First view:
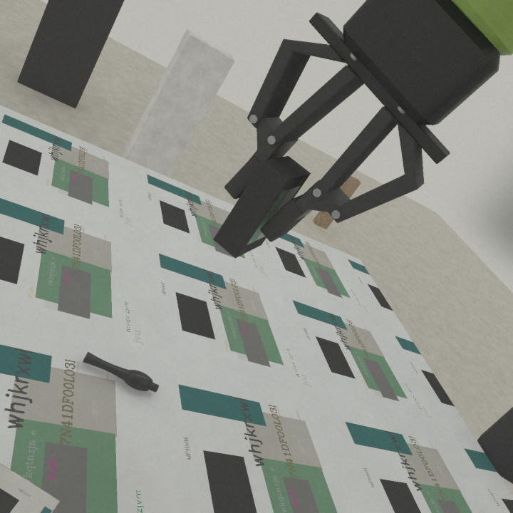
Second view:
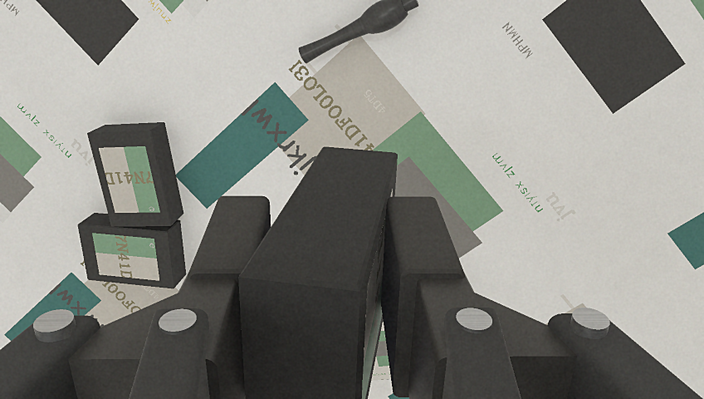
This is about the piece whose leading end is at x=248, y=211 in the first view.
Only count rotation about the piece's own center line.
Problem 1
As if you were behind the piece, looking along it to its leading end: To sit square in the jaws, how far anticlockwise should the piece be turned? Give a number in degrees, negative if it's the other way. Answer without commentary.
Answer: 11
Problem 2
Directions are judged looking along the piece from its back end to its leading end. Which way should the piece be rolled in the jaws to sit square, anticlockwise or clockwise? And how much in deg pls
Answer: anticlockwise, 11°
